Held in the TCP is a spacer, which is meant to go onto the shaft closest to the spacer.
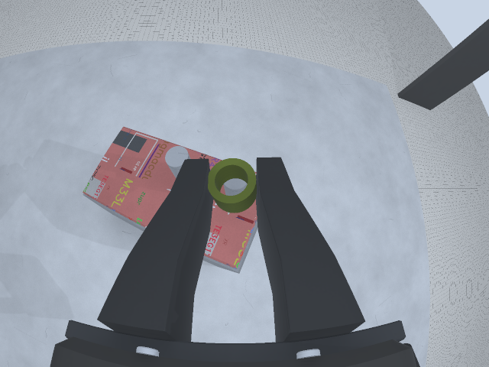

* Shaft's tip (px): (235, 177)
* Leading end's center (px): (235, 192)
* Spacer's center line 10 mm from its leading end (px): (232, 182)
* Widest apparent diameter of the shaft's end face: 26 px
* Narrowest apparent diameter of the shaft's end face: 23 px
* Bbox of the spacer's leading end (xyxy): [213, 172, 257, 213]
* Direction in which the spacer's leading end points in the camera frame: [0.08, 0.39, 0.92]
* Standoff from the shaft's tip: 8.3 mm
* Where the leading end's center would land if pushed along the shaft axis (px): (235, 198)
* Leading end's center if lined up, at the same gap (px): (234, 169)
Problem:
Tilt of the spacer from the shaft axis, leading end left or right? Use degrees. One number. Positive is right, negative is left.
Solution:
4
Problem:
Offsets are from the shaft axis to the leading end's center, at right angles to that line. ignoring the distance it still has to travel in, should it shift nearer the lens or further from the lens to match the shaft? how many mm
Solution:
further from the lens, 10.7 mm
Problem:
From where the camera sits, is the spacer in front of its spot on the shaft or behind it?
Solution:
in front
